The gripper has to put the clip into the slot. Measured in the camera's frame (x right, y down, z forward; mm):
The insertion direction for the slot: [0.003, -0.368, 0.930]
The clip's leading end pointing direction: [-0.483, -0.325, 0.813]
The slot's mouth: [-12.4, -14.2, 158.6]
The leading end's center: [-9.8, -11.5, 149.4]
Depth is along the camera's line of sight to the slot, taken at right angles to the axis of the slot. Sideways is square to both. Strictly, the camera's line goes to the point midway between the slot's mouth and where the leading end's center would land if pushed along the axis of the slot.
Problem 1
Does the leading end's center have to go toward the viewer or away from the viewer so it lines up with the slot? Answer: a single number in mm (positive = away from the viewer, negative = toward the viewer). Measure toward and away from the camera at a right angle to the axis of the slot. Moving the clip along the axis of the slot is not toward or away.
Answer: +1.5

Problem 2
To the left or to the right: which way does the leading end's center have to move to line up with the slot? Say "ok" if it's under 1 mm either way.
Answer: left

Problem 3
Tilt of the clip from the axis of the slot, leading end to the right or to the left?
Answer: left
